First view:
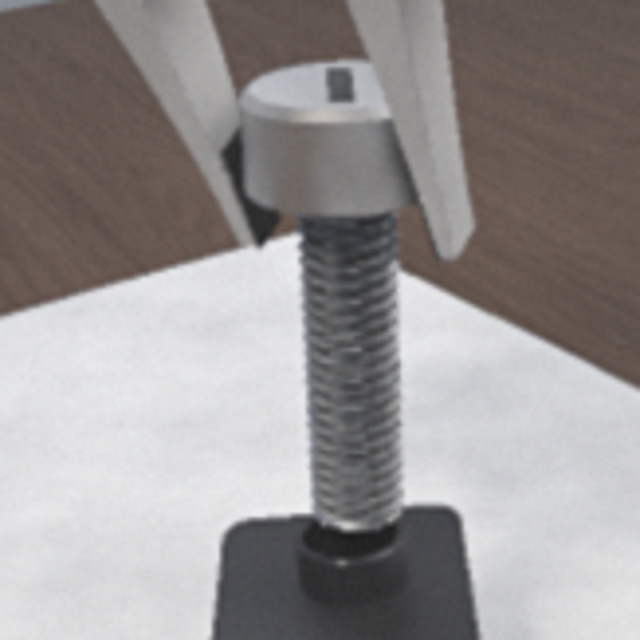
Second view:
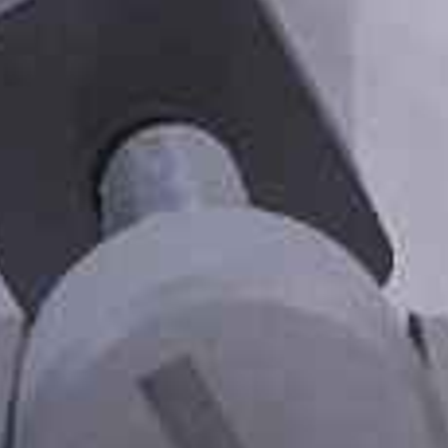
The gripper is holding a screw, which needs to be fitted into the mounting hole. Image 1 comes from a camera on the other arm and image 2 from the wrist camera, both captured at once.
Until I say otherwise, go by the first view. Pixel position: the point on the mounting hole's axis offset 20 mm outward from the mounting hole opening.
x=341, y=448
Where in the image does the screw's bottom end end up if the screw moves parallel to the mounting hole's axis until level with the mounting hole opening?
x=359, y=532
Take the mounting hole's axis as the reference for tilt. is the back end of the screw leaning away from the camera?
no
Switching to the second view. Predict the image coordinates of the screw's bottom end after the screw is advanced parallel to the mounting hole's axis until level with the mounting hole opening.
x=171, y=178
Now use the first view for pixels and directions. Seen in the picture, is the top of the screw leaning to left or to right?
right
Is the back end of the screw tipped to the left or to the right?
right
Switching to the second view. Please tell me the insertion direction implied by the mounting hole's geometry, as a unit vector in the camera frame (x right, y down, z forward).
[-0.03, -0.22, 0.98]
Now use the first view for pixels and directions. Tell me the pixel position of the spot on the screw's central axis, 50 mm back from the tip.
x=349, y=284
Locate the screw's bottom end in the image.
x=357, y=508
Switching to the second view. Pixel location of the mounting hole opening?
x=159, y=187
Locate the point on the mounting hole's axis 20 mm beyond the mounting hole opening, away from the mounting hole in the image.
x=158, y=230
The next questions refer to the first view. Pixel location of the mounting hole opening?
x=349, y=533
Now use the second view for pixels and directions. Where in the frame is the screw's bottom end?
x=171, y=189
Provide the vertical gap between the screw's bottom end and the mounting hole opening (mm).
5.7 mm
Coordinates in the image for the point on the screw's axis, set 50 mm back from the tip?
x=198, y=318
